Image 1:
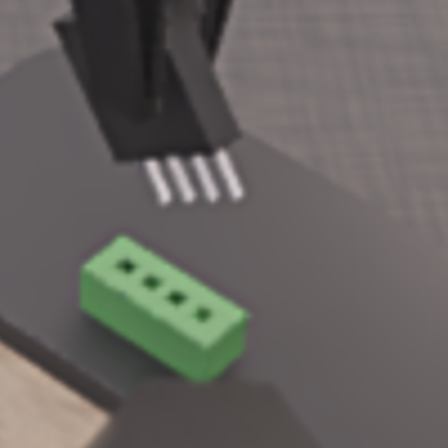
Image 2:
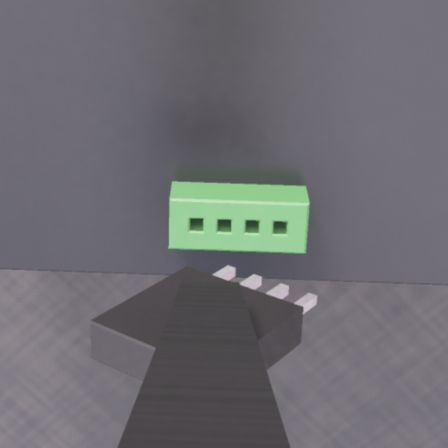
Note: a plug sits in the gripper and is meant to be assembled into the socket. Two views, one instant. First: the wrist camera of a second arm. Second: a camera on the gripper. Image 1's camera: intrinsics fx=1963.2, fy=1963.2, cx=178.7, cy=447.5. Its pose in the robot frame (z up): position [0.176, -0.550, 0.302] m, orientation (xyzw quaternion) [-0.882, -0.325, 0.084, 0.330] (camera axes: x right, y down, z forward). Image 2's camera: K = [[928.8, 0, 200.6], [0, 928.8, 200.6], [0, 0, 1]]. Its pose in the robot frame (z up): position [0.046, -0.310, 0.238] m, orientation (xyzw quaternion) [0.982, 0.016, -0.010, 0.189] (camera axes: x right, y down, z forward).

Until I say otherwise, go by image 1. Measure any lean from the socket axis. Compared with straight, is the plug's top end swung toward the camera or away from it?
The top end is swung away from the camera.

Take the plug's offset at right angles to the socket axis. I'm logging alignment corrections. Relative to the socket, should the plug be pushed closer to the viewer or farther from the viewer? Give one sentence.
It should be pushed farther from the viewer.

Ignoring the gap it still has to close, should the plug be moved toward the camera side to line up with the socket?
No

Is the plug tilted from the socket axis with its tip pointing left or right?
Right

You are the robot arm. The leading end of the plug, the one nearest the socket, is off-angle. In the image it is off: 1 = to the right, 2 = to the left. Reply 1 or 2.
1
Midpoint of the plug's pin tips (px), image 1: (199, 198)
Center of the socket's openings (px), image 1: (164, 289)
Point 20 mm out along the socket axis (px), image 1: (172, 194)
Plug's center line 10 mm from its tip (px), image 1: (172, 138)
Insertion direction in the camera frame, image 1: [-0.07, 0.64, 0.77]
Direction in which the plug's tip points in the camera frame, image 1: [0.39, 0.82, 0.42]
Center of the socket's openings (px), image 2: (238, 226)
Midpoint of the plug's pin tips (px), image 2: (270, 284)
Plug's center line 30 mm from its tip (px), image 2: (152, 362)
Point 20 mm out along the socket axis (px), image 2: (239, 276)
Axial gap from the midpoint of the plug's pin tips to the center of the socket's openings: 22.4 mm
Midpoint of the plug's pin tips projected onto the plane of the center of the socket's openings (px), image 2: (265, 228)
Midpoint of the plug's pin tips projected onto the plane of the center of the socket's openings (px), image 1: (188, 305)
